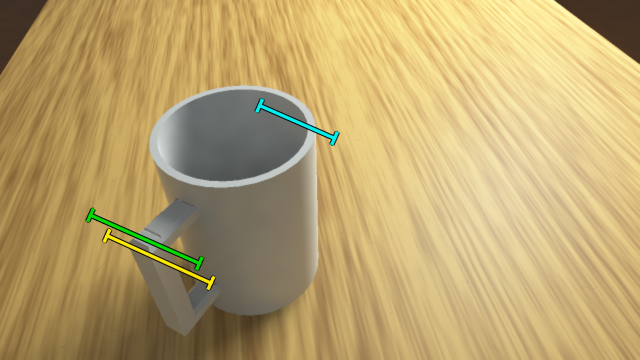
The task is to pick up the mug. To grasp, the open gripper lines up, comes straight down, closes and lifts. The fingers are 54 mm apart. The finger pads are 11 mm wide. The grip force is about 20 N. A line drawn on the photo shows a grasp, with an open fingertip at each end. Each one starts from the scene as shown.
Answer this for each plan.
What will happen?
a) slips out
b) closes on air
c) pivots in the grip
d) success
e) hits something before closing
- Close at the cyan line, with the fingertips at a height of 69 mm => b
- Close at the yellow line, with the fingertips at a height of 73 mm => d
